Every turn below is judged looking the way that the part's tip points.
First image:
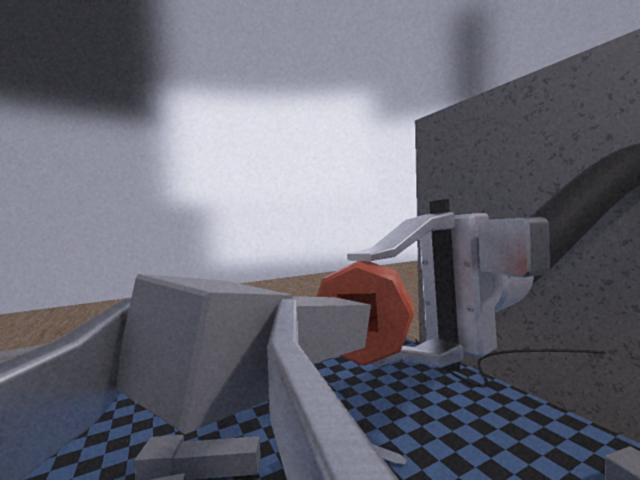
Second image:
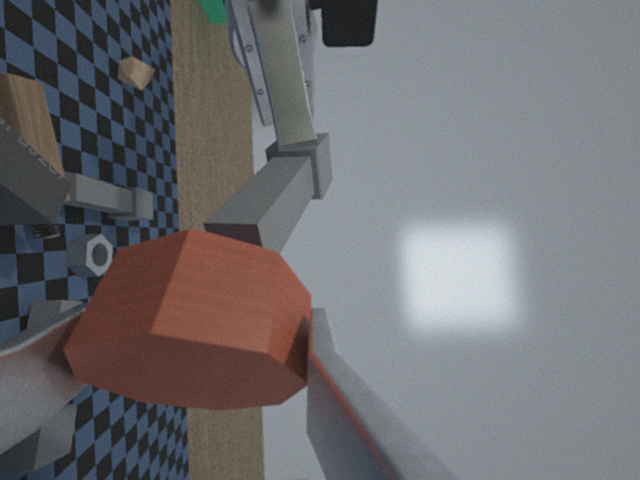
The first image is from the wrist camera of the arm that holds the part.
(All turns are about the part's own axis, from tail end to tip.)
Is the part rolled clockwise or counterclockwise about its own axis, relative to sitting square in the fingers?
Clockwise
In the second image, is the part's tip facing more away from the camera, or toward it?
Toward
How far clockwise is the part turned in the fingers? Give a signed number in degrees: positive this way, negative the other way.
+10.3
